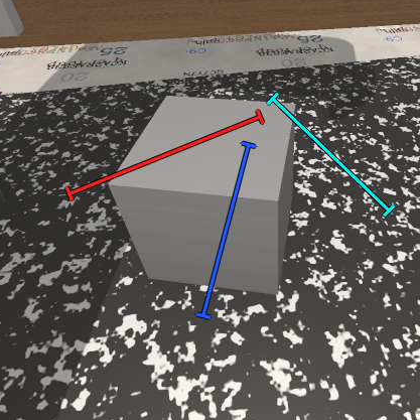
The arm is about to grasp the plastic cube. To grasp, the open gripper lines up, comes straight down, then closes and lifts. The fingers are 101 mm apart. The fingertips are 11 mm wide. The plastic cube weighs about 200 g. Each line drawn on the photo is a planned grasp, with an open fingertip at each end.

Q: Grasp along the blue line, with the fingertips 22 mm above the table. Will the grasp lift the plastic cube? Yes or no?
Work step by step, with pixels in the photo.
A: Open fingertips: (203, 315) and (248, 144)
Way in: clear.
The fingers overlap it by 38 mm from their tips.
Width at the pads: 60 mm
Once gripped, the pads press on it head-on.
Weight: about 200 g
Center of mass: (220, 192), 5 mm horizontally from the middle of where it's gripped
The pads can hold that.
Answer: Yes
